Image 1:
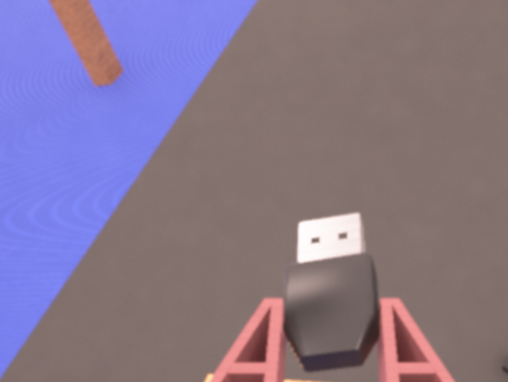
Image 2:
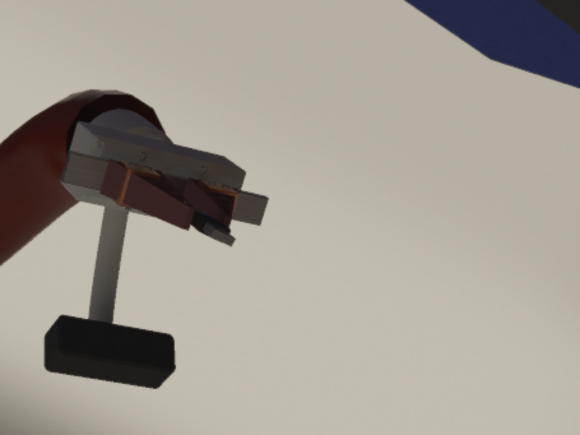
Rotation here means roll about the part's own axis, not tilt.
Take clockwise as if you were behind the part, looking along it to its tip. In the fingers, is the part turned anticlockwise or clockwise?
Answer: Anticlockwise

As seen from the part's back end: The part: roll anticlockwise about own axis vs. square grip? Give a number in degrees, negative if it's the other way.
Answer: 13
